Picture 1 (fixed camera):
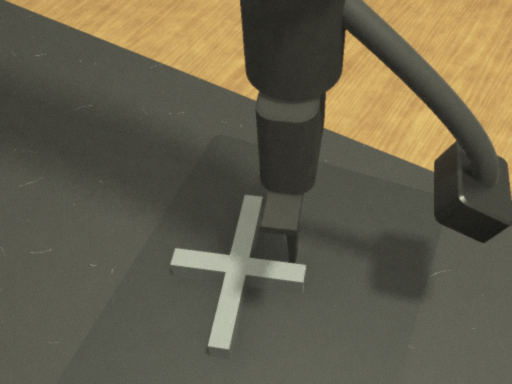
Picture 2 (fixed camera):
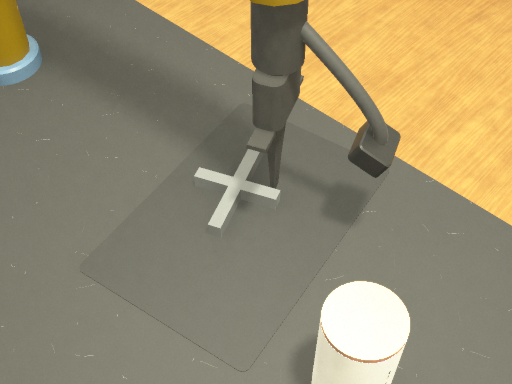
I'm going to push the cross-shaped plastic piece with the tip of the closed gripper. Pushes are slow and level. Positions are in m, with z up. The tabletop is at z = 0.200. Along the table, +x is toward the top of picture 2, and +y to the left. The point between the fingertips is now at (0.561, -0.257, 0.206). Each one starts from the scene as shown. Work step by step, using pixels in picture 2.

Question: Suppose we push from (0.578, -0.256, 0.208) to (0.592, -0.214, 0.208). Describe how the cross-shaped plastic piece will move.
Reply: Center of mass: (237, 188)
Path: (273, 173) to (236, 165)
Looking along the push, its line passes 0.032 m right of the center of mass.
Pushing on the right turns it counterclockwise.
Answer: It slides, and turns counterclockwise by about 20° (seen from above).

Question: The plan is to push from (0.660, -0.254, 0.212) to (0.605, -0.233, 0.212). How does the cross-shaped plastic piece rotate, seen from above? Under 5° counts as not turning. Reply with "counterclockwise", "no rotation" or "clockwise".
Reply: Center of mass: (237, 188)
Path: (270, 121) to (253, 154)
The line of the push goes through the center of mass.
That leaves almost no lever to turn it.
Answer: no rotation

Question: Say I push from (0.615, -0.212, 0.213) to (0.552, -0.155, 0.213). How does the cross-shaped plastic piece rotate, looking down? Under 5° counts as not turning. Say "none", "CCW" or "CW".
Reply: Center of mass: (237, 188)
Path: (235, 147) to (181, 189)
Looking along the push, its line passes 0.041 m right of the center of mass.
Pushing on the right turns it counterclockwise.
Answer: CCW

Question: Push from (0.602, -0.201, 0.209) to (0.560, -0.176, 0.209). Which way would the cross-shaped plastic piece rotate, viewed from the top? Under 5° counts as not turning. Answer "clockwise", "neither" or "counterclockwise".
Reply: Center of mass: (237, 188)
Path: (224, 158) to (200, 185)
Looking along the push, its line passes 0.035 m right of the center of mass.
Pushing on the right turns it counterclockwise.
Answer: counterclockwise

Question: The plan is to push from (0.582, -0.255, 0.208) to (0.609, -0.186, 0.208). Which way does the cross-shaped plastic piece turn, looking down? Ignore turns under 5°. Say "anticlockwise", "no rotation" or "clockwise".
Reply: Center of mass: (237, 188)
Path: (272, 171) to (212, 154)
Looking along the push, its line passes 0.037 m right of the center of mass.
Pushing on the right turns it counterclockwise.
Answer: anticlockwise
